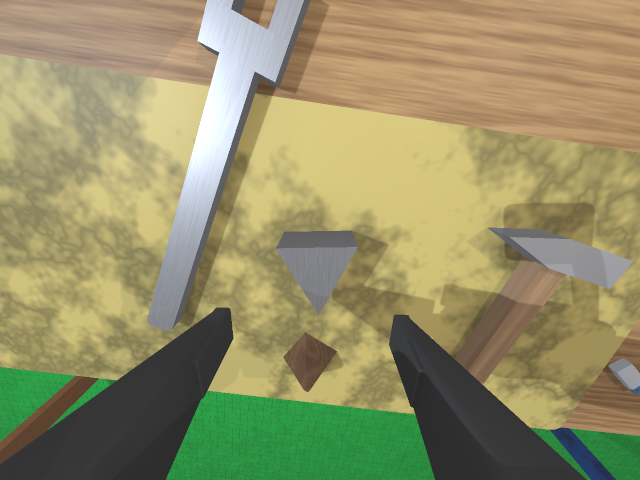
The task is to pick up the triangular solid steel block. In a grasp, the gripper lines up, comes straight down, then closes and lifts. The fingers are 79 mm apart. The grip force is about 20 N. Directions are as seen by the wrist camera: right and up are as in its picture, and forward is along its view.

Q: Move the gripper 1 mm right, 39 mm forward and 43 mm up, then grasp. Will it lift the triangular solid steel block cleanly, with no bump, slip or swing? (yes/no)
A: yes

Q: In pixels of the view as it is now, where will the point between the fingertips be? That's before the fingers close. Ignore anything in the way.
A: (314, 240)

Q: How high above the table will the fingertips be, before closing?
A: 22 mm
